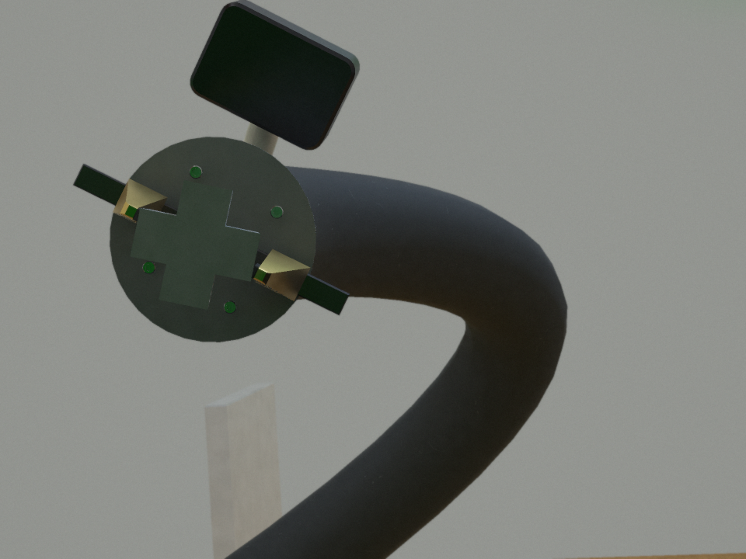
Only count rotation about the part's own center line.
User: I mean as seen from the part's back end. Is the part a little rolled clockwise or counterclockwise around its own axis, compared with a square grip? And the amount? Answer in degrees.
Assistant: Clockwise, 14°
